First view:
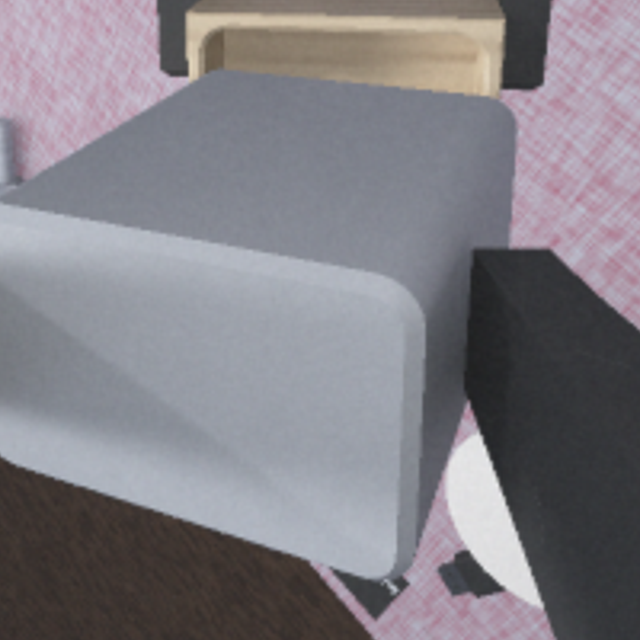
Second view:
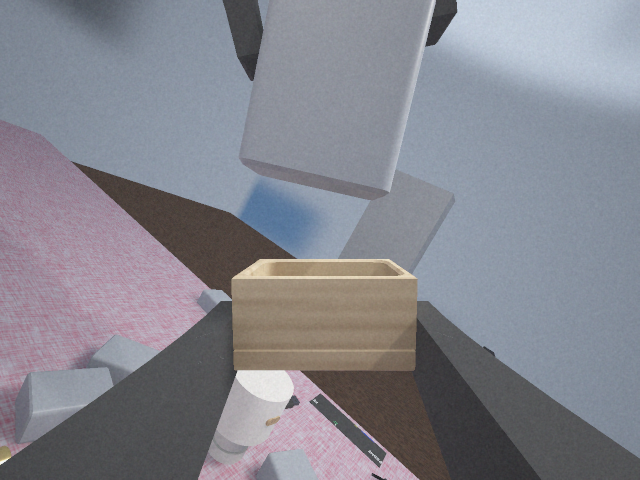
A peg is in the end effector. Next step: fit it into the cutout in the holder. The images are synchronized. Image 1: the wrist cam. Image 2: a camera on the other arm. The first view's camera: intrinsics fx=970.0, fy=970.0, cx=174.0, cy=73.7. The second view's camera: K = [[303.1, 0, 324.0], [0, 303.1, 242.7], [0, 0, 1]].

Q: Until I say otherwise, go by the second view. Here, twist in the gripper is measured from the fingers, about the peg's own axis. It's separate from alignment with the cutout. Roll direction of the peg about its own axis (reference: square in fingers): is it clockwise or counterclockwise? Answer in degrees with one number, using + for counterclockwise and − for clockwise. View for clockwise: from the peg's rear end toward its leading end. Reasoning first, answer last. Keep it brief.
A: Across its leading end, its midline runs from [251, 169] to [377, 198]
Square in the fingers, that would run from [251, 169] to [377, 198]
So it's rolled about 0°
Final answer: 0

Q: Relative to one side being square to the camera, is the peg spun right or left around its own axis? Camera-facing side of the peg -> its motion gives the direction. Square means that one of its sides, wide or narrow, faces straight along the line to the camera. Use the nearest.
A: left

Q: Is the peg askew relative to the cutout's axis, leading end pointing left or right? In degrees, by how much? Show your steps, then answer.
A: Leading end at [314, 184]
50 mm back along its center line: [353, 6]
If it were straight, that would be at [314, 0]
The difference has a component of 39.7 px right
At about 3.61 px/mm, that's 39.7 / 3.61 = 11.0 mm
Its rear end leans asin(11.0 / 50) = 13° that way, so its leading end points left
Final answer: left, 13 degrees

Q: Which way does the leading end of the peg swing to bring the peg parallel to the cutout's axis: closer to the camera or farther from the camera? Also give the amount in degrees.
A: 0 degrees

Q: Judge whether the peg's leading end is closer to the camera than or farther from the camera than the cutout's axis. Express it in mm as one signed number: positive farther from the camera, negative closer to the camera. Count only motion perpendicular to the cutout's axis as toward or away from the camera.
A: -0.1

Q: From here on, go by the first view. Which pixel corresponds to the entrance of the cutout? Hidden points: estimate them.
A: [337, 121]

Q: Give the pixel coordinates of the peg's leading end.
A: [346, 180]

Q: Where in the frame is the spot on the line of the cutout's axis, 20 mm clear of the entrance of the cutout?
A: [326, 167]

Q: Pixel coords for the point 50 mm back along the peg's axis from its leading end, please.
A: [168, 390]

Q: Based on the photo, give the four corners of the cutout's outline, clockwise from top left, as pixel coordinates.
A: [202, 28], [486, 36], [475, 215], [205, 196]

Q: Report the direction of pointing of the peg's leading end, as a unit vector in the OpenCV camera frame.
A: [0.44, -0.25, 0.86]

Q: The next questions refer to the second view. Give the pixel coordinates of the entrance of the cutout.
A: [324, 266]

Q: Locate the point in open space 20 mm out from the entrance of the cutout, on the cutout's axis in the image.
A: [324, 199]

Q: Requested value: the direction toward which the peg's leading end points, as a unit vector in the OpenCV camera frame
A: [-0.22, 0.97, 0.09]

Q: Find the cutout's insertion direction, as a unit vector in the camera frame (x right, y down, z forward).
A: [0.00, 1.00, 0.09]

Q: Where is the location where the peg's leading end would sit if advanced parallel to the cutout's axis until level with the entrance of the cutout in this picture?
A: [314, 266]

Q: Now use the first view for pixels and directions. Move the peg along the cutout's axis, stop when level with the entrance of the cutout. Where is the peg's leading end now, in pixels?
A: [357, 121]
